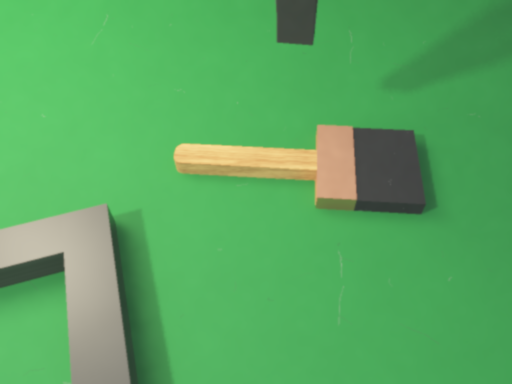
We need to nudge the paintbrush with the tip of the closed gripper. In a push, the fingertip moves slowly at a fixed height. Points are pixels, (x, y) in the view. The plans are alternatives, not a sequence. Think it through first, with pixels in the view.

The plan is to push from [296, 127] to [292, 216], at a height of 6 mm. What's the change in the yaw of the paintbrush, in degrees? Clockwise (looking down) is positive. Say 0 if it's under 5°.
Center of mass: [326, 165]
Looking along the push, its line passes 23 mm right of the center of mass.
Pushing on the right turns it counterclockwise.
Answer: -42

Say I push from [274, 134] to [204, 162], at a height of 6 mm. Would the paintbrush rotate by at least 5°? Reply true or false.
Center of mass: [326, 165]
Looking along the push, its line passes 45 mm right of the center of mass.
Pushing on the right turns it counterclockwise.
Answer: true
